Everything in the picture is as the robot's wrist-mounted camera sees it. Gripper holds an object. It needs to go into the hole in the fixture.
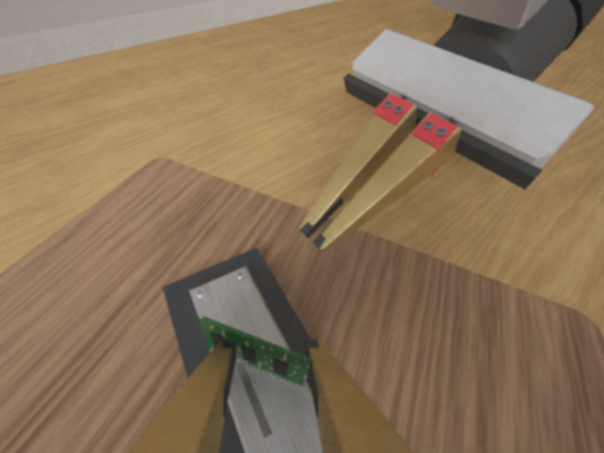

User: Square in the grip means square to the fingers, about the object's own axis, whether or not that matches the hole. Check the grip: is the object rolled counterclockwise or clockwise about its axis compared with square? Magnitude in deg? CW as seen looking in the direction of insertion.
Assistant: clockwise, 21 deg
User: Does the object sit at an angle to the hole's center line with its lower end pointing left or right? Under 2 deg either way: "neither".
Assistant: neither
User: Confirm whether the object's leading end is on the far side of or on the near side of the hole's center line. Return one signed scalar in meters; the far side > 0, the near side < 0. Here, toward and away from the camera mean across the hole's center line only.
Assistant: 0.001
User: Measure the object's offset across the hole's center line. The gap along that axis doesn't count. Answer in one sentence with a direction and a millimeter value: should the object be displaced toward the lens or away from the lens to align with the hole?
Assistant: It should be displaced 1 mm toward the lens.
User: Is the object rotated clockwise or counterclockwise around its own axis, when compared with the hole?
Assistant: counterclockwise
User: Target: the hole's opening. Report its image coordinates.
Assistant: [244, 375]
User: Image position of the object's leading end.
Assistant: [254, 366]
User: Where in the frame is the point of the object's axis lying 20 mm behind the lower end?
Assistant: [253, 350]
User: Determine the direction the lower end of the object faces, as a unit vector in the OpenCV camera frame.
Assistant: [0.00, 0.74, 0.67]
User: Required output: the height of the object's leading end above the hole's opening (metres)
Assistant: 0.004 m
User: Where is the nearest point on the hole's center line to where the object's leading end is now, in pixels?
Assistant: [243, 372]
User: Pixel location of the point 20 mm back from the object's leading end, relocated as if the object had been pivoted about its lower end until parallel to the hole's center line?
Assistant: [253, 350]
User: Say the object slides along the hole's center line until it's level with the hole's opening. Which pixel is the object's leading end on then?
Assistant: [255, 369]
